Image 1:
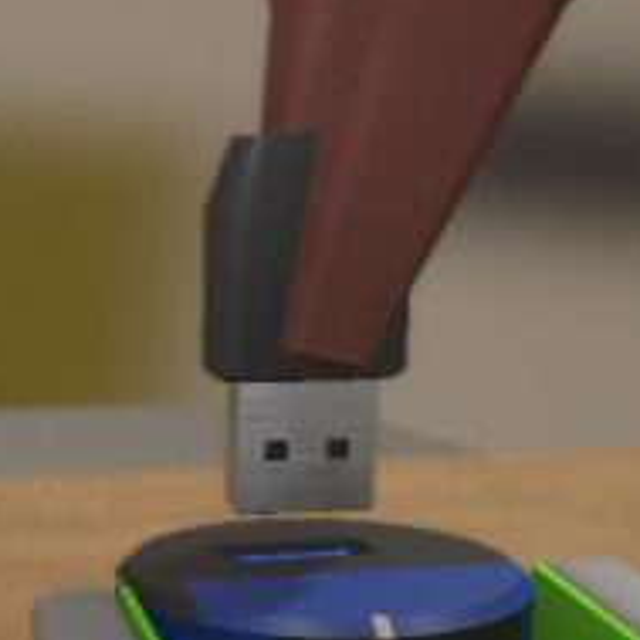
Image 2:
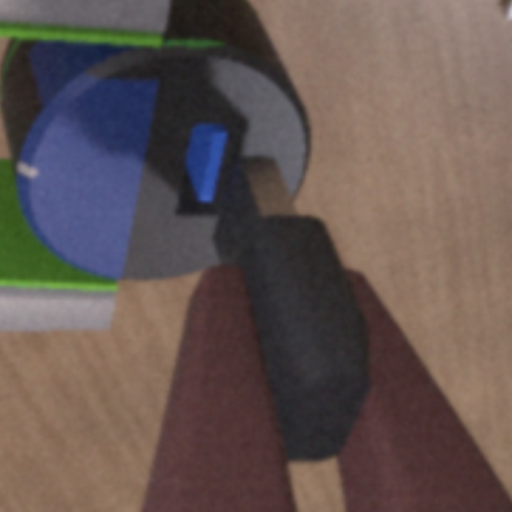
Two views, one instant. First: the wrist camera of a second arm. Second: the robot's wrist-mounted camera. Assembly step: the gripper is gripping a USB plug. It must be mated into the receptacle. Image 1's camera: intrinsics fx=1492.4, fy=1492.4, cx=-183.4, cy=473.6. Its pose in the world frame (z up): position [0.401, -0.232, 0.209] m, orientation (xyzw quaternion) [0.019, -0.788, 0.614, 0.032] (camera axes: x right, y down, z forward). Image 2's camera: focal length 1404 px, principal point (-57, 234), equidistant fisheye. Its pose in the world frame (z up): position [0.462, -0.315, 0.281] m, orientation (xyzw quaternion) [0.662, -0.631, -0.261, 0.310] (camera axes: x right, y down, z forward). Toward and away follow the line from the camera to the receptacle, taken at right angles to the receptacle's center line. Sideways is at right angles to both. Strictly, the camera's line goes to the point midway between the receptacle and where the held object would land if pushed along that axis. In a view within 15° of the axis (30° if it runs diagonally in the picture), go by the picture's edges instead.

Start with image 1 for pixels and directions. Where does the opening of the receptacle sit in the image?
(295, 549)
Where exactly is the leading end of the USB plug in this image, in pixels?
(298, 507)
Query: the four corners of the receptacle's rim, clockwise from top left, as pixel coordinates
(214, 546), (357, 537), (380, 553), (230, 561)
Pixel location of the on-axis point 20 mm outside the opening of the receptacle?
(297, 320)
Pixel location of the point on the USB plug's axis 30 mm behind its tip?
(307, 163)
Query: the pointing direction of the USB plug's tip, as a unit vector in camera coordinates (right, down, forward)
[0.04, 0.98, 0.21]
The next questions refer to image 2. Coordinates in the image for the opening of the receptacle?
(206, 171)
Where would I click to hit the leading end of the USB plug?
(242, 197)
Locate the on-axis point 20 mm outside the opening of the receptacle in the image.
(253, 294)
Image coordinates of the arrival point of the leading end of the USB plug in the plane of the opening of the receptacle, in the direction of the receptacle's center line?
(236, 181)
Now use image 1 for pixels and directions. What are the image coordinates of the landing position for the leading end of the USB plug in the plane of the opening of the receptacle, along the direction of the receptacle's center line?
(297, 538)
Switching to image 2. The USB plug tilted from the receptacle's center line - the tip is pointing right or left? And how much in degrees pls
right, 1°
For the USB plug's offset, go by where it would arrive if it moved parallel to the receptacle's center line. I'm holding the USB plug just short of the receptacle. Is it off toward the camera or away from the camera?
It's off away from the camera.
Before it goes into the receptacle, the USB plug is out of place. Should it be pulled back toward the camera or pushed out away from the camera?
Pulled back
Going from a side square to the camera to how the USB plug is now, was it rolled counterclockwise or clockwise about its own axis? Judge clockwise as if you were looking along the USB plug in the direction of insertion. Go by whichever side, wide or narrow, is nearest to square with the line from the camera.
clockwise
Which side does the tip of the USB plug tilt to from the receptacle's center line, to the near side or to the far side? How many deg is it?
near side, 1°
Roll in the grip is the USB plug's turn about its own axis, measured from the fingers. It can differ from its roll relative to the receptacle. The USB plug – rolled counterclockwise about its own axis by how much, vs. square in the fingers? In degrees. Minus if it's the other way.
0
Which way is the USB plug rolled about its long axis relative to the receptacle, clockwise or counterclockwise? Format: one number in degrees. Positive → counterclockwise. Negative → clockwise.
-3
